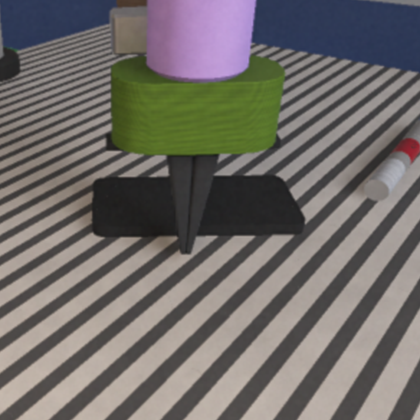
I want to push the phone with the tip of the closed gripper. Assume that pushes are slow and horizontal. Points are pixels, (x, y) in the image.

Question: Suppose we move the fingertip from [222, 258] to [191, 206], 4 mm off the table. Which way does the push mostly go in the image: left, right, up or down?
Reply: up

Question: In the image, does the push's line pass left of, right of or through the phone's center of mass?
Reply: Through it

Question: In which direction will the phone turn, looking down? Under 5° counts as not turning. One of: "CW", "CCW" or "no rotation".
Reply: no rotation
